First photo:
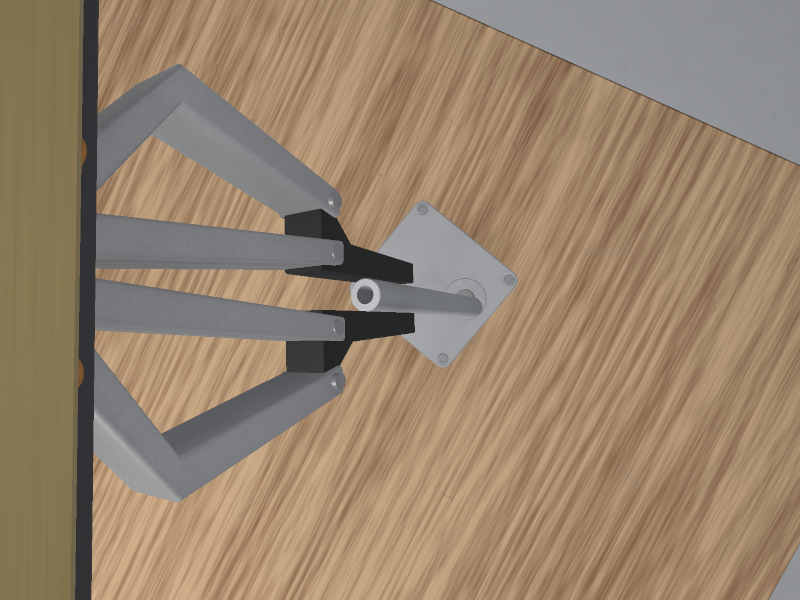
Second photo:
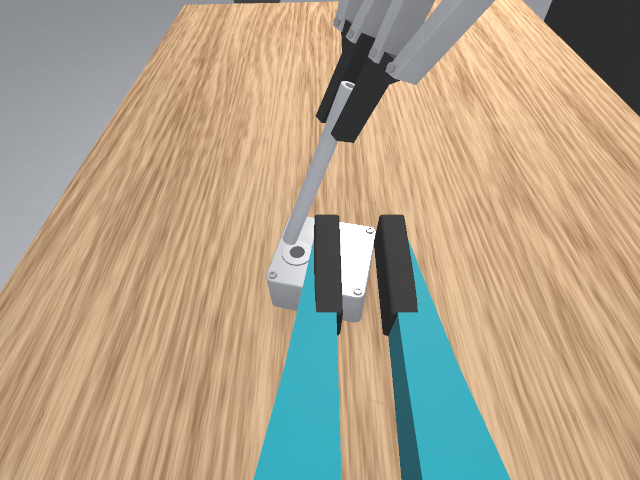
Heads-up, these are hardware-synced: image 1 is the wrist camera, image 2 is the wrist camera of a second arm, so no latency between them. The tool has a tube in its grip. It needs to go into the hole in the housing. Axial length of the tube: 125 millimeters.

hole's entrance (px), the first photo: (465, 299)
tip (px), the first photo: (472, 307)
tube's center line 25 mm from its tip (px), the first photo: (459, 305)
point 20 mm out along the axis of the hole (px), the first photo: (467, 299)
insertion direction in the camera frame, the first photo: [0.08, -0.02, 1.00]
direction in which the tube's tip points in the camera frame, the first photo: [0.42, 0.05, 0.91]
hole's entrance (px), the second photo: (297, 252)
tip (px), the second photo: (289, 239)
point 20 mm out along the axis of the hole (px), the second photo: (295, 235)
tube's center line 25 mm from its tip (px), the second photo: (298, 216)
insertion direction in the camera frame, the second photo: [0.02, 0.64, 0.77]
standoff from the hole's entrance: 13.0 mm
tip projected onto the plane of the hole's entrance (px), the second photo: (290, 249)
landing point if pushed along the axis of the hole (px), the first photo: (471, 306)

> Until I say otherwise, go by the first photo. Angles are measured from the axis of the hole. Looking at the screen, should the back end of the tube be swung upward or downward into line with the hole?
downward

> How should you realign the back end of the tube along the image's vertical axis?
Tilt it down

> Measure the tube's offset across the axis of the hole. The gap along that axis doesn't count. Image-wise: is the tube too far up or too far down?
Too far down

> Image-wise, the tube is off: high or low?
Low

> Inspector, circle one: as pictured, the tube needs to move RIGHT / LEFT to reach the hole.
Left

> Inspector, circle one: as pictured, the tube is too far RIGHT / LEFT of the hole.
Right

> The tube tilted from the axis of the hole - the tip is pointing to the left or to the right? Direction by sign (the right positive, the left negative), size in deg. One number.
+20

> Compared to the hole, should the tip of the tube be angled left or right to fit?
Left.

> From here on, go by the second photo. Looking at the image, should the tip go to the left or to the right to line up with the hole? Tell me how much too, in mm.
4.8 mm right

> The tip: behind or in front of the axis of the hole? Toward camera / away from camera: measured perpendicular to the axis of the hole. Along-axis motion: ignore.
behind
